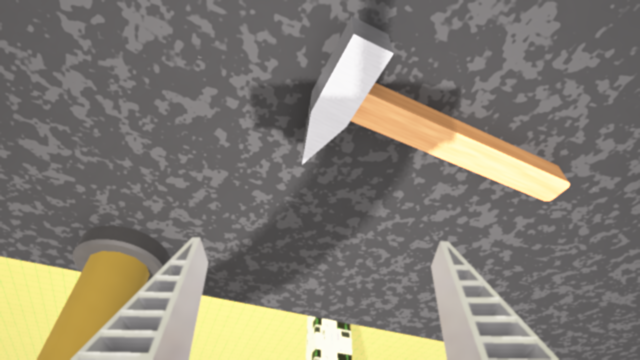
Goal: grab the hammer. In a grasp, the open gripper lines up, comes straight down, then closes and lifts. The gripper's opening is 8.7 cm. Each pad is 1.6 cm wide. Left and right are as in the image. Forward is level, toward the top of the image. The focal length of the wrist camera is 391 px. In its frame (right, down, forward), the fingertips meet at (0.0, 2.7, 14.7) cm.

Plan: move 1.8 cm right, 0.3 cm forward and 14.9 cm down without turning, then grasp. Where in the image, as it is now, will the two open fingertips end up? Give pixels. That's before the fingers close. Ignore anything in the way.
(282, 58) and (417, 60)

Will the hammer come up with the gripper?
Yes.
